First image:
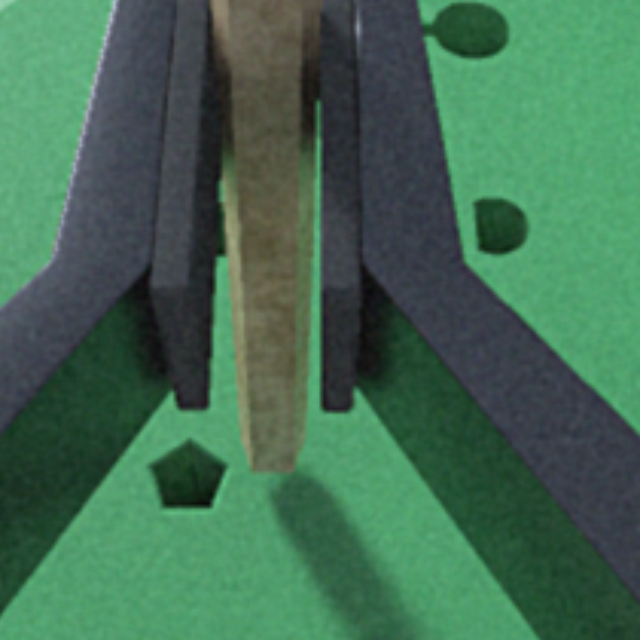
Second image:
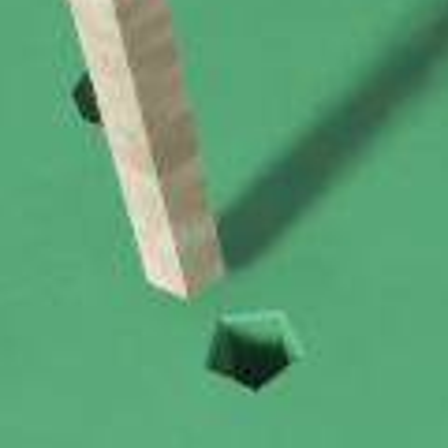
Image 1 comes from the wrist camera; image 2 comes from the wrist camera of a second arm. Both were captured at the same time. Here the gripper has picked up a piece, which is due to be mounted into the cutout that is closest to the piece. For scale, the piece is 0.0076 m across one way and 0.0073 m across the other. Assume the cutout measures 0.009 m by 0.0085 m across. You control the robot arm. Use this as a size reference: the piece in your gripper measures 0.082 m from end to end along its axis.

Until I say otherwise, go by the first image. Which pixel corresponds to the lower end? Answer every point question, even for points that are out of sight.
(273, 447)
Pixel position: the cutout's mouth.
(188, 478)
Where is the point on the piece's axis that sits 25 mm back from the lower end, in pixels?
(271, 346)
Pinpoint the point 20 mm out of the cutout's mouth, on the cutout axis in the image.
(171, 403)
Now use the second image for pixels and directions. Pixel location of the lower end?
(187, 268)
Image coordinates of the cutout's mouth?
(253, 348)
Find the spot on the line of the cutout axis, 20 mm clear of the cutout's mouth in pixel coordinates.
(222, 212)
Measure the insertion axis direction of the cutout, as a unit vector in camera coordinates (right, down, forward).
[0.04, 0.51, 0.86]
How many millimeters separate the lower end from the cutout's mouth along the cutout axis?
2.8 mm
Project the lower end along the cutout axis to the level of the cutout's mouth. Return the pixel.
(191, 285)
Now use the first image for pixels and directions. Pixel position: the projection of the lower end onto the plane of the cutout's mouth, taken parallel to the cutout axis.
(273, 456)
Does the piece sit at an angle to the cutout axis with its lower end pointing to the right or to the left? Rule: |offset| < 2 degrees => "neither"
neither
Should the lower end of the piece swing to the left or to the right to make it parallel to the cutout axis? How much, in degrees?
1.1 degrees right
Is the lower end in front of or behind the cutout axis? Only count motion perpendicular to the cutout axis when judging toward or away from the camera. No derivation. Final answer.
Behind
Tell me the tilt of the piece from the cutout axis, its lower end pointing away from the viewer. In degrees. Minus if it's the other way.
1.2
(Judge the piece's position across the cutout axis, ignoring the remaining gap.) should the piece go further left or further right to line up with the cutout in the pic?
further left
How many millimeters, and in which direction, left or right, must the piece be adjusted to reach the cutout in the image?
10.3 mm, left
